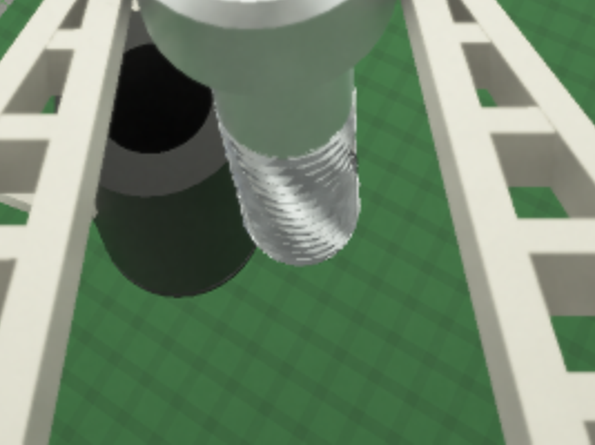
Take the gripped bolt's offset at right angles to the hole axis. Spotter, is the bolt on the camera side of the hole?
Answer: Yes
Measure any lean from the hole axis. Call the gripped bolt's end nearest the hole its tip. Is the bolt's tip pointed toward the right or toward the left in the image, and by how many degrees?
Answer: Toward the right, 2°
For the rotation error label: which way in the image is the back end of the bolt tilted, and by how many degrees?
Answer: Left, 2°
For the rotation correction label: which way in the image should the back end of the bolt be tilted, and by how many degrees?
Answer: Right, 2°
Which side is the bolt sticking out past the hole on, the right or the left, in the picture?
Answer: right
